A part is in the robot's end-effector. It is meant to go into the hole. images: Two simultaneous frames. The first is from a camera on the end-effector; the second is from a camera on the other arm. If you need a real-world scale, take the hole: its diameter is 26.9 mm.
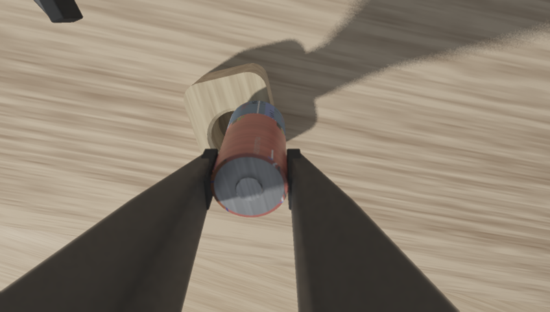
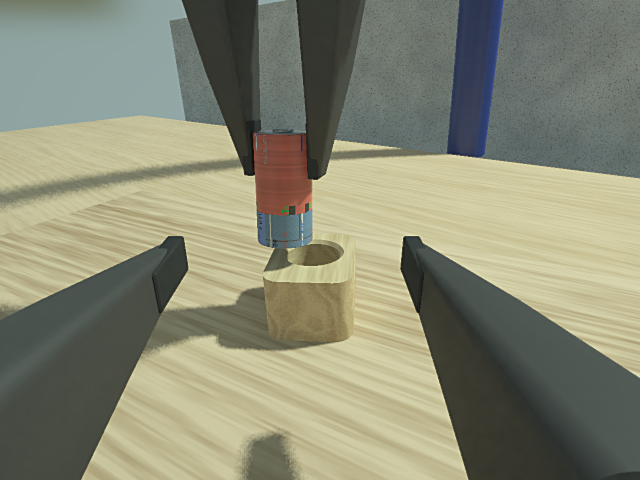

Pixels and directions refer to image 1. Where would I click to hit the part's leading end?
(257, 126)
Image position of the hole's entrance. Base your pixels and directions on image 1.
(237, 137)
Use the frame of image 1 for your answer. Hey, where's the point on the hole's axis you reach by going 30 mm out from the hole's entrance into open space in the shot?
(229, 162)
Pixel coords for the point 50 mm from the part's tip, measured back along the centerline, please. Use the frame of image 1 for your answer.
(249, 187)
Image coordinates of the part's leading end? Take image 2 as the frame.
(285, 239)
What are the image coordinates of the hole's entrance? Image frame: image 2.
(313, 251)
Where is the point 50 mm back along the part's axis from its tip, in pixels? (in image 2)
(282, 132)
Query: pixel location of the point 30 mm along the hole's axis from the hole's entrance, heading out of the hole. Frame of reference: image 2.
(310, 194)
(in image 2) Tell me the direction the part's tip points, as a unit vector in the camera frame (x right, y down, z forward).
[-0.01, 0.95, 0.33]
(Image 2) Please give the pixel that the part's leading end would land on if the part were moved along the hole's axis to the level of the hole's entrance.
(286, 256)
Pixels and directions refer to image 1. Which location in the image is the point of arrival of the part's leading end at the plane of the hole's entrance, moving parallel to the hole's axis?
(258, 120)
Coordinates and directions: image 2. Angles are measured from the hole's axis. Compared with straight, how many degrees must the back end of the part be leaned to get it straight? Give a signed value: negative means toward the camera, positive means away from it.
-5°
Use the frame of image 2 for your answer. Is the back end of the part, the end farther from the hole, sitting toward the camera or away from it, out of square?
Away from it
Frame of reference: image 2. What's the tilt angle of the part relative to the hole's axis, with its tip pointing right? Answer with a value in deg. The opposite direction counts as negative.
-3
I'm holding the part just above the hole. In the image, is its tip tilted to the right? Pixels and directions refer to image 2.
No
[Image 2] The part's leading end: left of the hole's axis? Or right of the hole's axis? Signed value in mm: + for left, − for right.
13.4
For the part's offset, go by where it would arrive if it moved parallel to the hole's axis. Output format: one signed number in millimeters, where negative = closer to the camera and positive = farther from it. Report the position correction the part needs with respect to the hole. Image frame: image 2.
3.7
